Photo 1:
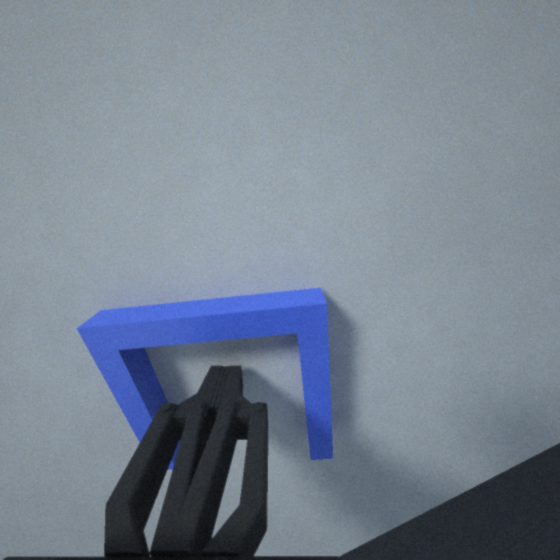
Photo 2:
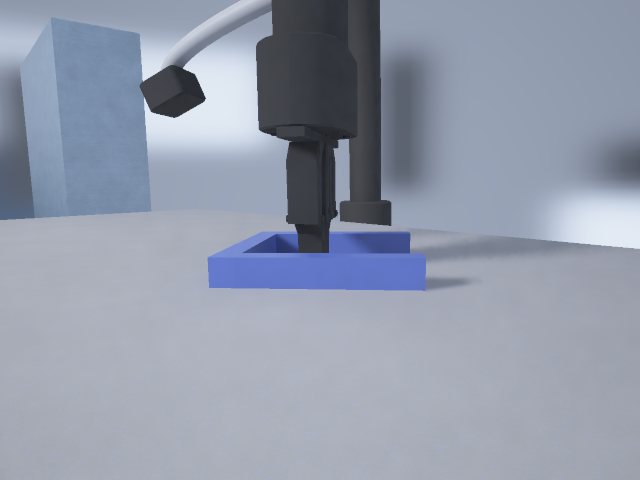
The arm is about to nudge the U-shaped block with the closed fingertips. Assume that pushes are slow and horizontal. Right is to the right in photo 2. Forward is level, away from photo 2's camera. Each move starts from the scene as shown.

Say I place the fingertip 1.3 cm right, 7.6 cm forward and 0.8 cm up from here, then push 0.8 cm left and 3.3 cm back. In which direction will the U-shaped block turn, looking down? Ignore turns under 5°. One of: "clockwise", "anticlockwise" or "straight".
straight

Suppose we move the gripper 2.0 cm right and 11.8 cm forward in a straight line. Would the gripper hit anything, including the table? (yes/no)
yes

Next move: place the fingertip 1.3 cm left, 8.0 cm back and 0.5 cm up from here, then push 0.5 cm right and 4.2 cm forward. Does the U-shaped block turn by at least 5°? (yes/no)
no
